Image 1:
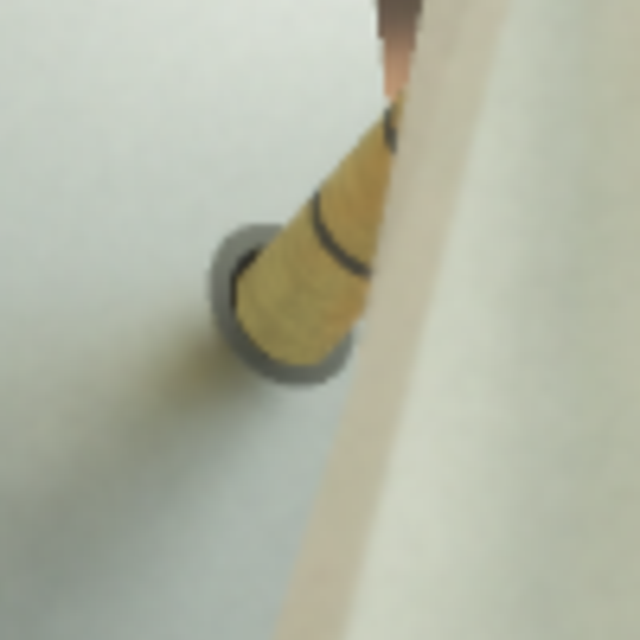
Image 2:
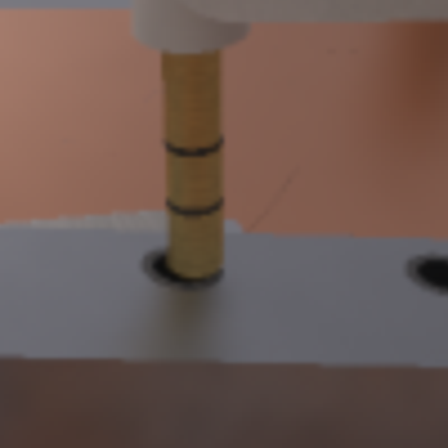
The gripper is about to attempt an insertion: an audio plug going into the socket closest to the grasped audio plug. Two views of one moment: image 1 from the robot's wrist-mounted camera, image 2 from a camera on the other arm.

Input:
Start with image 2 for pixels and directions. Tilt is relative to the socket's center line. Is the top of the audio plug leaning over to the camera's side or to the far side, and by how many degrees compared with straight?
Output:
To the camera's side, 3 degrees.
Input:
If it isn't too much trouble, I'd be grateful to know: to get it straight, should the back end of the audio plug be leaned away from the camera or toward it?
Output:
Away
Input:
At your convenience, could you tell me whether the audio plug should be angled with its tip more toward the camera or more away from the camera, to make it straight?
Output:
Toward
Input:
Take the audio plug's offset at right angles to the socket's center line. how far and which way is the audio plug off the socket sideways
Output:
1.6 mm right
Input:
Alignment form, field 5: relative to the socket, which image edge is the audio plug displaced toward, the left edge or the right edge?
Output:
Right edge
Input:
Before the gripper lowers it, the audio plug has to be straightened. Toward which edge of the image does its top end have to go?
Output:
Right
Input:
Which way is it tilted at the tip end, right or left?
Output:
right
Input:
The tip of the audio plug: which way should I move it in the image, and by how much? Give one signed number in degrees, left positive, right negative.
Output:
8°
